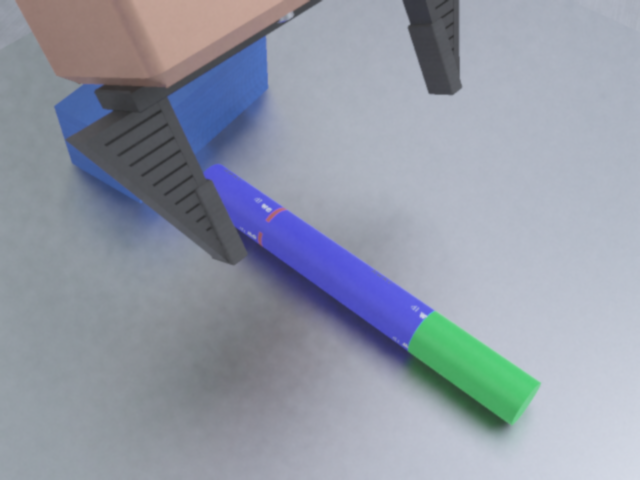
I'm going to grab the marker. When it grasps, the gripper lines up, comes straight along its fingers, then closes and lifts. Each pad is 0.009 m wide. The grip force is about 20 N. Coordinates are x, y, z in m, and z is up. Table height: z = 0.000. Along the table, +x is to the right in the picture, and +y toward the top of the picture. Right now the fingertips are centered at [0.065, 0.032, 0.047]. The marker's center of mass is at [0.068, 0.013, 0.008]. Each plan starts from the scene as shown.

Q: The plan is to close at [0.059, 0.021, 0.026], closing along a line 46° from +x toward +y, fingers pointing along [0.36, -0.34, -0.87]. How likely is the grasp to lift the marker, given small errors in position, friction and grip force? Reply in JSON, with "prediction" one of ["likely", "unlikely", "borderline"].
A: {"prediction": "unlikely"}

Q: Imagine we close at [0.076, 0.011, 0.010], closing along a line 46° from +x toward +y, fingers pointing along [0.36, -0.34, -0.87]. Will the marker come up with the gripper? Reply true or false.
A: true

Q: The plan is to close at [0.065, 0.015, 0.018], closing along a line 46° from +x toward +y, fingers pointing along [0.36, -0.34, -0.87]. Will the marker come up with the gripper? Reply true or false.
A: false

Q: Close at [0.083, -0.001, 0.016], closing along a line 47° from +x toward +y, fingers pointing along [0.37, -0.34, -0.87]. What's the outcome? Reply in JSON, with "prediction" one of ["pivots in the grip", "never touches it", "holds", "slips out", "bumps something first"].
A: {"prediction": "slips out"}

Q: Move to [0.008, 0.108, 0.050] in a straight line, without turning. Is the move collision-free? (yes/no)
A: yes

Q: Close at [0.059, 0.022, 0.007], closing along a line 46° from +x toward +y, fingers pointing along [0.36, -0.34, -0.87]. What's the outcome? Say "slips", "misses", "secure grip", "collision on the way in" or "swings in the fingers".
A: secure grip
